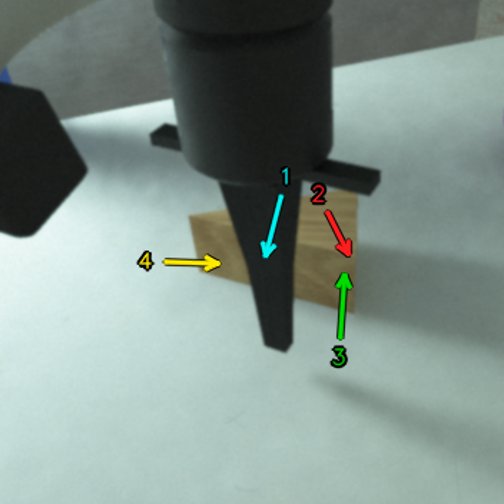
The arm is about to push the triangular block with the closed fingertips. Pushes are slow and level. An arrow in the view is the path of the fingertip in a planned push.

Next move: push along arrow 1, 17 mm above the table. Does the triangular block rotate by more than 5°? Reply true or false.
true
